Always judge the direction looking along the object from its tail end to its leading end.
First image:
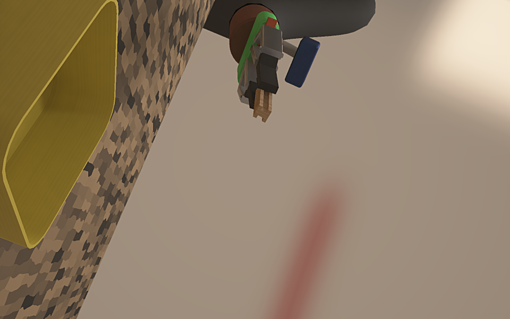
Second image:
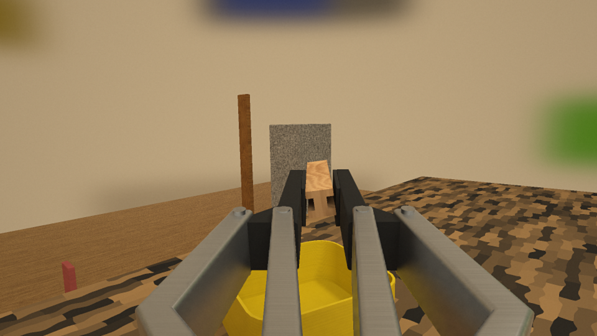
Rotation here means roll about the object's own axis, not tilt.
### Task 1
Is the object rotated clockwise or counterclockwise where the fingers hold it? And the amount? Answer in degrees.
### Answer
Counterclockwise, 7°
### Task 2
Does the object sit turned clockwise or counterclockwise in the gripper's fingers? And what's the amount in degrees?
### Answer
Counterclockwise, 7°
